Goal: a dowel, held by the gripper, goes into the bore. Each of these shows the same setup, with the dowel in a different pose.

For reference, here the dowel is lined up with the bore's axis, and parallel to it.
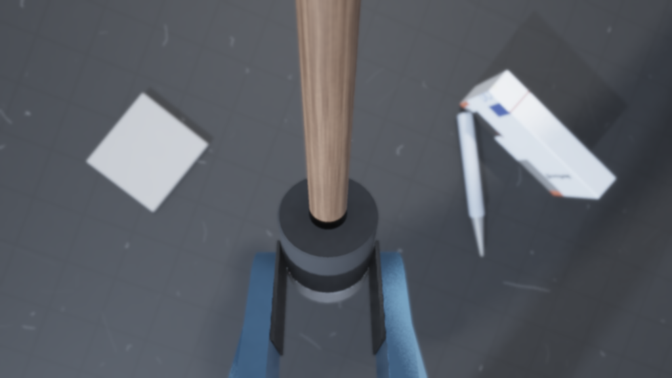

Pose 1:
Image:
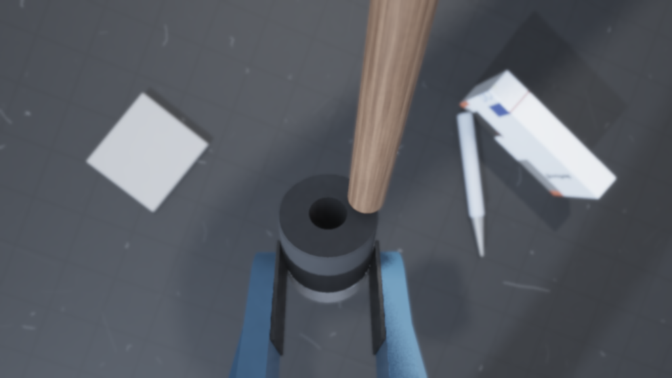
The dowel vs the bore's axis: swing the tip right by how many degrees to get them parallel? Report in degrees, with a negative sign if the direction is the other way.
1
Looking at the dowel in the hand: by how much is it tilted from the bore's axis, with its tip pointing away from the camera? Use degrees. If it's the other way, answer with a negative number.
4
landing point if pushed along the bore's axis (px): [365, 204]
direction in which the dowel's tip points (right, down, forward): [-0.03, 0.53, 0.85]

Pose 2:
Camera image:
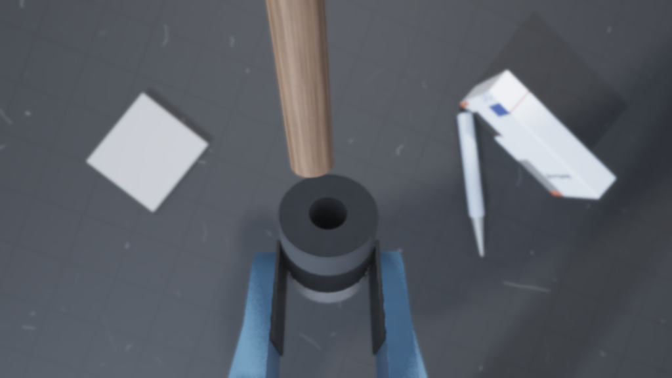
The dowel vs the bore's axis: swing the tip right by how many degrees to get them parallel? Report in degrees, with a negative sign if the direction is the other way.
-3
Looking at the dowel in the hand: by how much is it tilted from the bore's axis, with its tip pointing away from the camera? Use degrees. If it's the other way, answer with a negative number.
-11
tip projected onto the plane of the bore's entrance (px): [314, 213]
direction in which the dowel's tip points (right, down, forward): [0.04, 0.73, 0.68]
